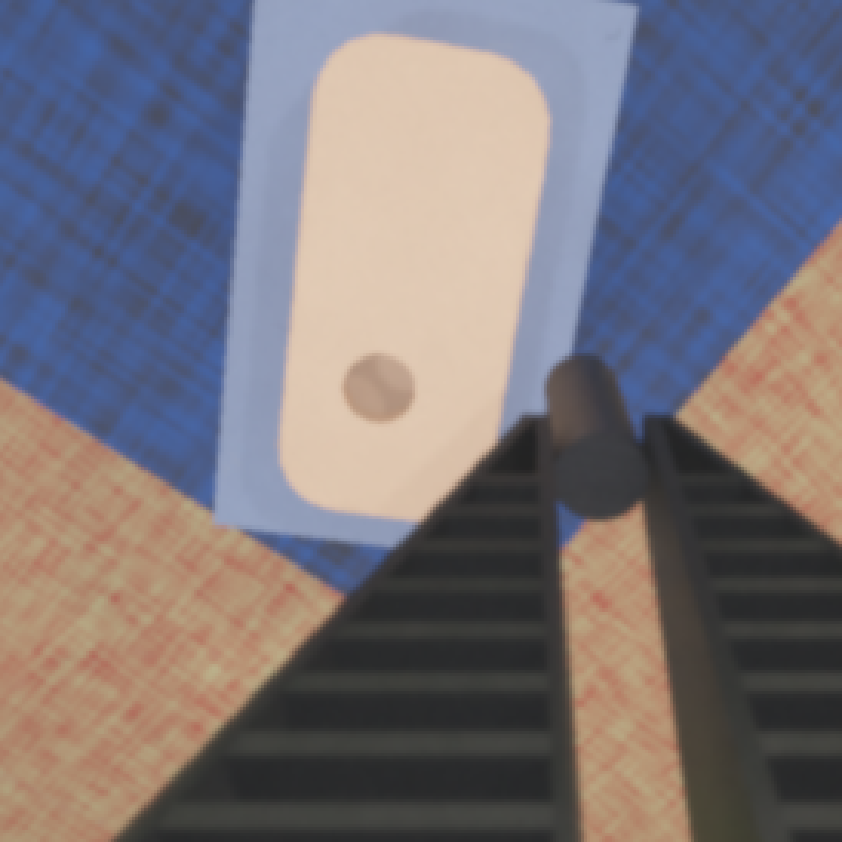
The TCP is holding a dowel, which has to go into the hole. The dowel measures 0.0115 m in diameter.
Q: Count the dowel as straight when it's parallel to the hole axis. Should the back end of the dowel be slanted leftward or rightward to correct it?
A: It should be slanted rightward.
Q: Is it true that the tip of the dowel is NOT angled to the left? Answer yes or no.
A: yes
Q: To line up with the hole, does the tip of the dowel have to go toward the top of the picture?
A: No
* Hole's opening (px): (379, 388)
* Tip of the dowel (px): (581, 389)
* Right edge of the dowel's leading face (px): (618, 389)
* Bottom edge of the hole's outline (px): (381, 423)
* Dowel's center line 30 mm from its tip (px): (596, 457)
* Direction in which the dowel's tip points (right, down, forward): [0.00, -0.36, 0.93]
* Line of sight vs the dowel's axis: 16.9°
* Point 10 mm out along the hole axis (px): (375, 405)
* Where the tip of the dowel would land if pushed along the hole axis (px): (569, 367)
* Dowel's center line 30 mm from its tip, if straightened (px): (614, 452)
